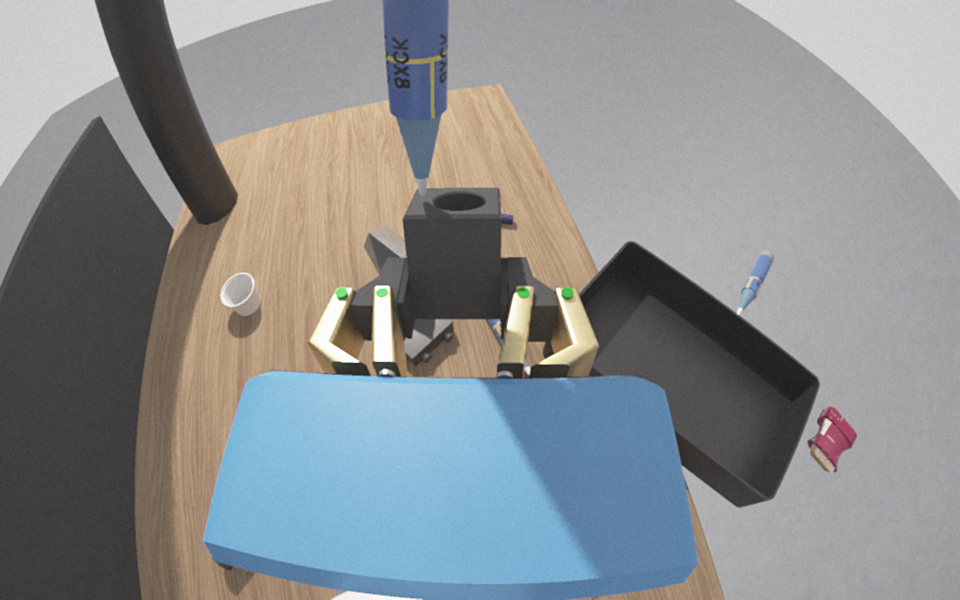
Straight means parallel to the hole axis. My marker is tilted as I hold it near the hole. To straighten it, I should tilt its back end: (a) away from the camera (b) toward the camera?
a
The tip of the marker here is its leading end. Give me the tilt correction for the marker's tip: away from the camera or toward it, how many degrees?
Toward the camera, 19°
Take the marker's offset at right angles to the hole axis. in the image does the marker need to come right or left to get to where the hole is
right
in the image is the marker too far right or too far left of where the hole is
too far left
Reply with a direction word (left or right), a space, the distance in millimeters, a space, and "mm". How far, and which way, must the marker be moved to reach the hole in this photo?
right 13.2 mm
